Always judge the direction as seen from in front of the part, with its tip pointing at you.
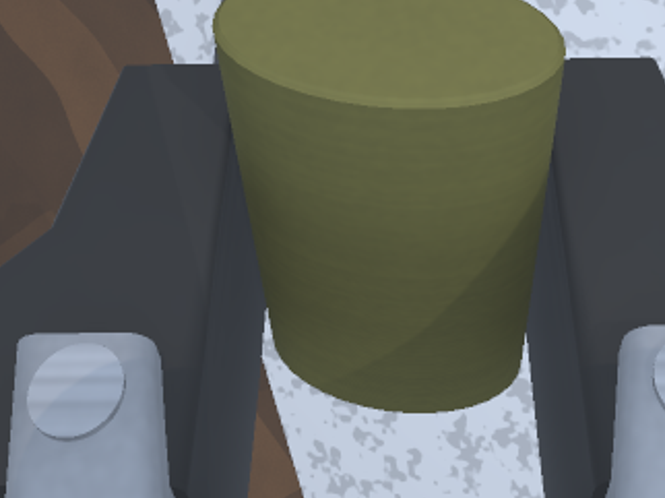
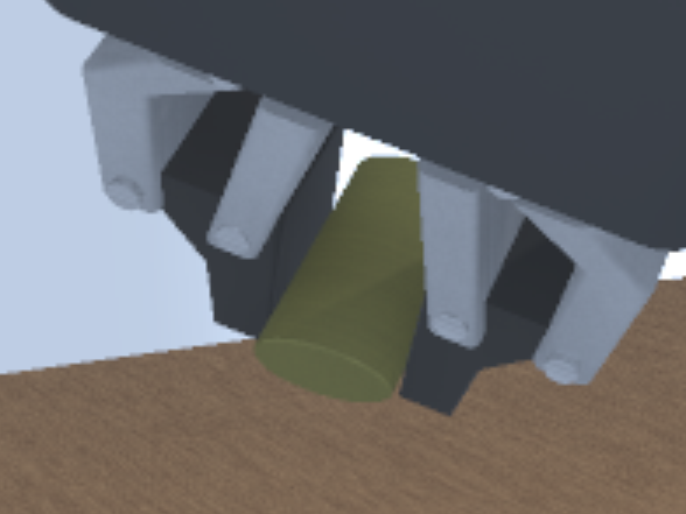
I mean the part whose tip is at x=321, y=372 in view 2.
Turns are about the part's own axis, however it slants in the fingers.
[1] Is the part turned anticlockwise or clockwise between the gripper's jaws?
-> Anticlockwise
